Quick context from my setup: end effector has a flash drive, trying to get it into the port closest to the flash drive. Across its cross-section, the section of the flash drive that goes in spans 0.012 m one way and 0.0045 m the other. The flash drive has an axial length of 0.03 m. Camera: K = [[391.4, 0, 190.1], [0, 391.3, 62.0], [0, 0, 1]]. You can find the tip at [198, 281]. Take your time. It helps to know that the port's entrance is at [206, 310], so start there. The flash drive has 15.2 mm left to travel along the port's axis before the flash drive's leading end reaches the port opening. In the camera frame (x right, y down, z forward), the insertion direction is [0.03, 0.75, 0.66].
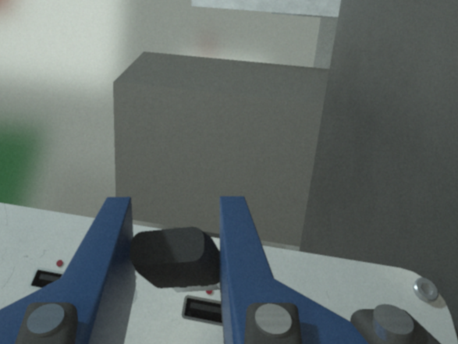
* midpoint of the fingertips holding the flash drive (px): [176, 242]
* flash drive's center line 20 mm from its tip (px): [178, 259]
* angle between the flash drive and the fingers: 55°
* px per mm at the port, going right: 3.5
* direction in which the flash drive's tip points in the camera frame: [0.23, 0.65, 0.72]
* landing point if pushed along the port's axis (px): [199, 301]

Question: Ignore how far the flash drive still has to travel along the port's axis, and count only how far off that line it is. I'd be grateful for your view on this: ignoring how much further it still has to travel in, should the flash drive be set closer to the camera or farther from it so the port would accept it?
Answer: closer

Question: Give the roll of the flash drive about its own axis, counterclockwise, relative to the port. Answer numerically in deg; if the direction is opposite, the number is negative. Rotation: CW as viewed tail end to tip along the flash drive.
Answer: +10

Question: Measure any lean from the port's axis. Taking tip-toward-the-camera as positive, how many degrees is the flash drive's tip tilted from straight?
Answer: -6 degrees

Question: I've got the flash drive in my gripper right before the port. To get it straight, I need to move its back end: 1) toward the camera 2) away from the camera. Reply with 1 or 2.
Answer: 2

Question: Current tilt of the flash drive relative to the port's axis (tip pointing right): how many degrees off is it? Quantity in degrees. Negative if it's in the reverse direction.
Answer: +12

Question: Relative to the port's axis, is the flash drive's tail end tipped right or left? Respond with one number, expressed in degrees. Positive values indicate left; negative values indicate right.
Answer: +12

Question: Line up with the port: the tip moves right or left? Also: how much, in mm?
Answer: 2.0 mm right
